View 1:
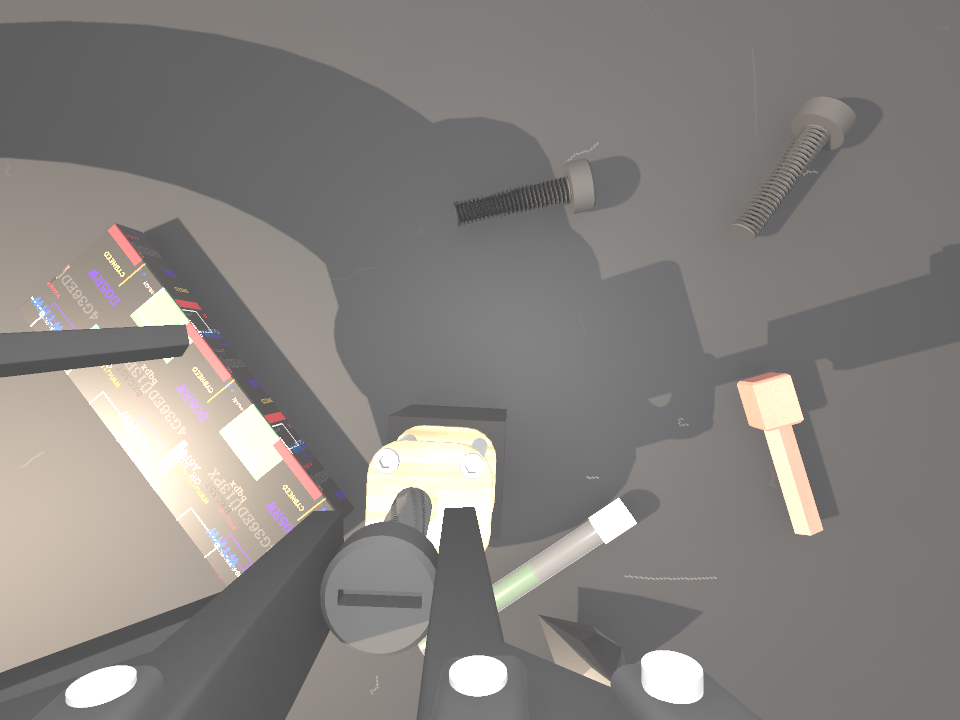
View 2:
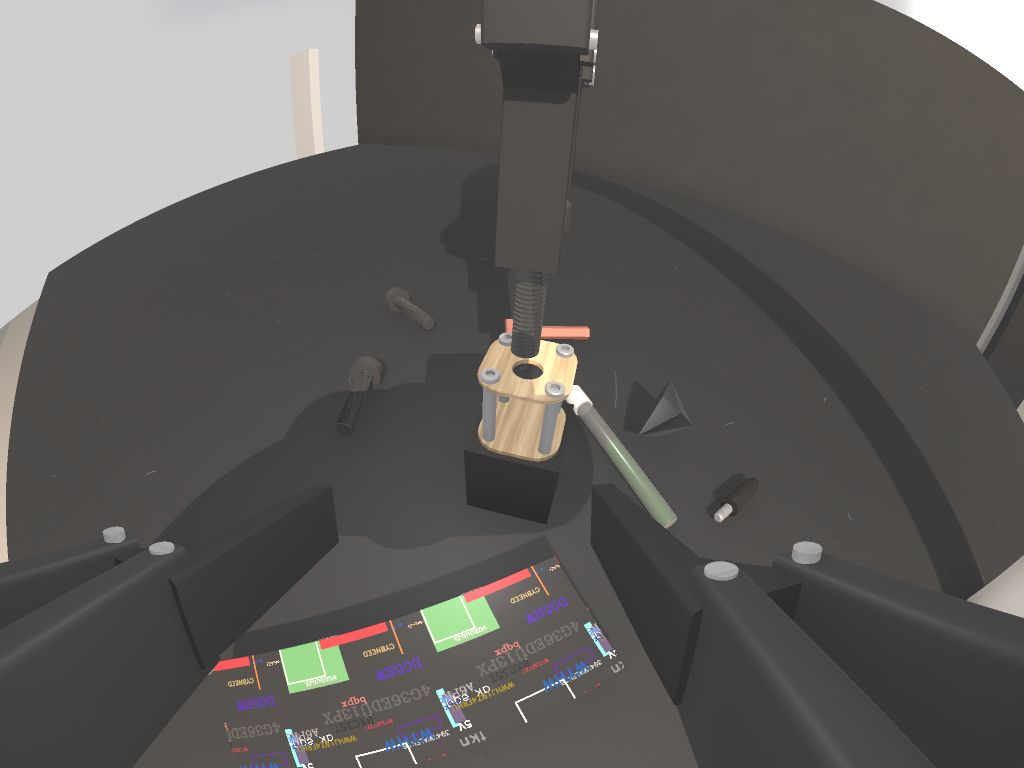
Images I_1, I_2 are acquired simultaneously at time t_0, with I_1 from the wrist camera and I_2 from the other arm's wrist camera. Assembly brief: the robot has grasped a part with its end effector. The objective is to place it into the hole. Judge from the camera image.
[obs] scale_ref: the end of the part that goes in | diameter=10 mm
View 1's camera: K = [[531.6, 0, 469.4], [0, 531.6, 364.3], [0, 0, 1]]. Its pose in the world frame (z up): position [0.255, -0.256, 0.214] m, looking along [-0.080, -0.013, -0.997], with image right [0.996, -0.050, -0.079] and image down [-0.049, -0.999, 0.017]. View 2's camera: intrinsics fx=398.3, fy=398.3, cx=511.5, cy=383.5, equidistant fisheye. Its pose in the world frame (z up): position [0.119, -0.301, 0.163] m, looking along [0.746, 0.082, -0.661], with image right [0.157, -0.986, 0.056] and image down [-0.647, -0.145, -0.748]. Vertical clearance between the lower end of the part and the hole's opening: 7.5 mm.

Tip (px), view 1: (412,505)
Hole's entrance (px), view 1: (417,504)
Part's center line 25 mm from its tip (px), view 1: (401,539)
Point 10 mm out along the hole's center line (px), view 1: (410,515)
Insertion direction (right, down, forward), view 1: [0.08, -0.02, 1.00]
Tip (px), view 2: (524,351)
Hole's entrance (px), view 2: (527,369)
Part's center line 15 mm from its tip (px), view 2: (528,312)
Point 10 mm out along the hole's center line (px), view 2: (530,346)
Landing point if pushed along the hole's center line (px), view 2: (523,368)
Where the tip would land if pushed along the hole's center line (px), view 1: (418,498)

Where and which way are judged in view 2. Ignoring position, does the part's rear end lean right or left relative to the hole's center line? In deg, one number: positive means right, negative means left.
0

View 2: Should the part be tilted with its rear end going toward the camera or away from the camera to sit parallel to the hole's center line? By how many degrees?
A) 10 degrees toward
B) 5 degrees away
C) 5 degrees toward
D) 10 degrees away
C

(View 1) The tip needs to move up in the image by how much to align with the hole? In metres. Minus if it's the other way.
-0.0017
